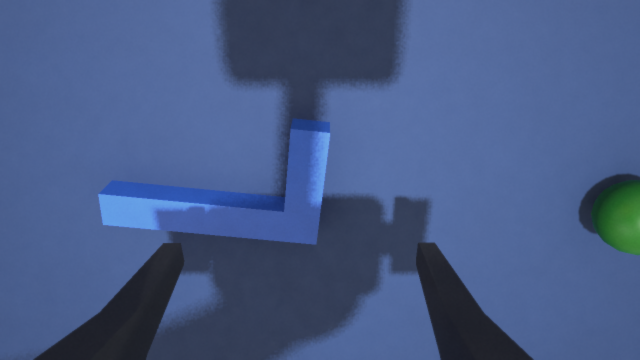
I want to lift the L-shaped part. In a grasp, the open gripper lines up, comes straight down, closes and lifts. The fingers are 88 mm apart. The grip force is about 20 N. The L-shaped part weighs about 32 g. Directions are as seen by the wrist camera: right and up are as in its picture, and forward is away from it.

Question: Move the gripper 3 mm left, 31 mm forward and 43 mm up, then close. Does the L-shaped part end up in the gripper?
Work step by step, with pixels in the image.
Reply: Open fingertips: (197, 145) and (393, 145)
Their height above the table: 9 mm
Way in: clear.
The fingers overlap it by 5 mm from their tips.
Width at the pads: 17 mm
Once gripped, the pads press on it head-on.
Weight: about 32 g
Center of mass: (239, 200), 46 mm horizontally from the middle of where it's gripped
The pads can hold that.
Answer: Yes

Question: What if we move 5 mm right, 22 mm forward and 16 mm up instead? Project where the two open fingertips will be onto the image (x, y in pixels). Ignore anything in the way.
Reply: (211, 205) and (416, 205)

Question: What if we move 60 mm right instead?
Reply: (341, 252) and (576, 252)

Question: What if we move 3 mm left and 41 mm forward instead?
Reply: (205, 237) and (390, 237)
